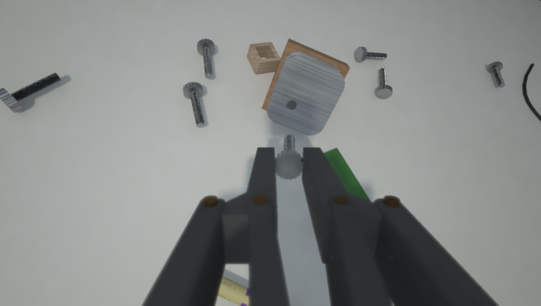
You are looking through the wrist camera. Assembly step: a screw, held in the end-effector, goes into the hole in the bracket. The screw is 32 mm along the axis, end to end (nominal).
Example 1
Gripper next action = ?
Move the screw 6.2 mm towards the camera. Then guide it straight in.
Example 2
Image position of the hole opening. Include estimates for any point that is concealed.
(292, 106)
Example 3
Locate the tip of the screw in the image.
(289, 138)
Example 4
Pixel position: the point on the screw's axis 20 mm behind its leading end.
(288, 155)
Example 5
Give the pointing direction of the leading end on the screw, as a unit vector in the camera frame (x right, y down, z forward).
[0.08, -0.46, 0.89]
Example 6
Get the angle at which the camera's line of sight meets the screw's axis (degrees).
24.8
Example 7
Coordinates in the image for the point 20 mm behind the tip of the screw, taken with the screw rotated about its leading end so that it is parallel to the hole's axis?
(288, 155)
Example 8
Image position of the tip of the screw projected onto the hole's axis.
(290, 129)
